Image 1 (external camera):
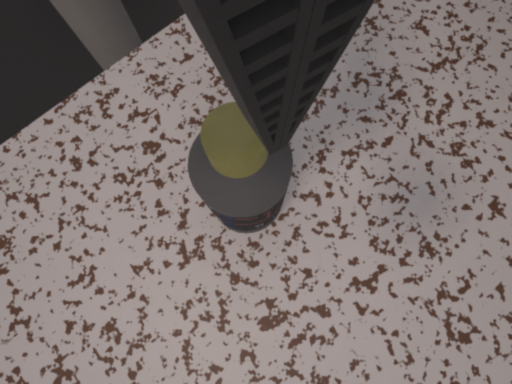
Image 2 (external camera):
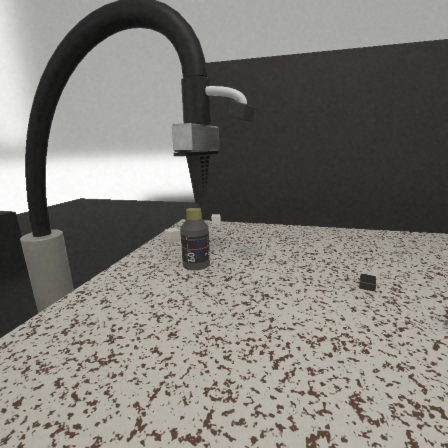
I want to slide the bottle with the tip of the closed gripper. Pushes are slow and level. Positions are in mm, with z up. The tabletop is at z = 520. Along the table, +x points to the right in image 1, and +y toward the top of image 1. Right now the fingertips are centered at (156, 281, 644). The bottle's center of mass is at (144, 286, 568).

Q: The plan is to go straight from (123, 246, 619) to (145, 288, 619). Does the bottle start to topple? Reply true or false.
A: true
